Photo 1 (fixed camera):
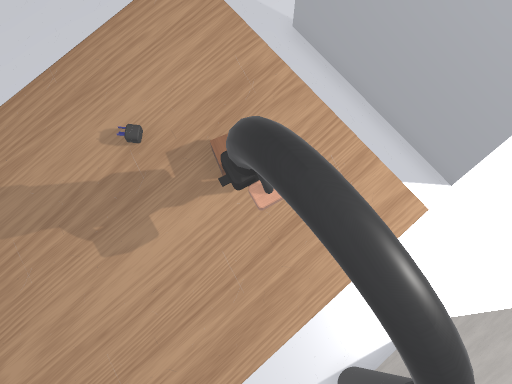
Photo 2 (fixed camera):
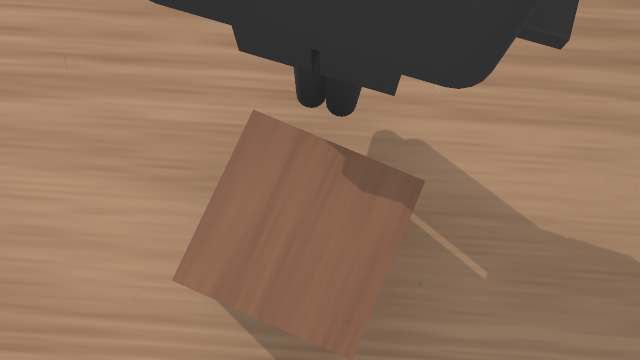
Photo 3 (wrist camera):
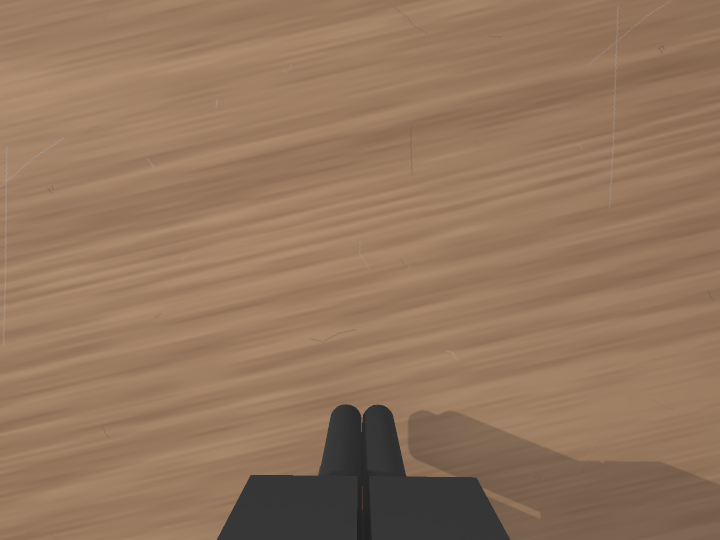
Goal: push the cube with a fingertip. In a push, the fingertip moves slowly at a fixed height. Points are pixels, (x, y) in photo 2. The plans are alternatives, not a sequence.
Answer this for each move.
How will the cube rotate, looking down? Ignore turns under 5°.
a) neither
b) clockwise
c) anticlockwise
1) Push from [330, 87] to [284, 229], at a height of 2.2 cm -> c
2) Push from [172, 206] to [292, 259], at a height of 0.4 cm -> c
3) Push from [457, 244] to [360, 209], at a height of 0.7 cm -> c
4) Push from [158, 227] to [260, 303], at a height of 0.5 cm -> c
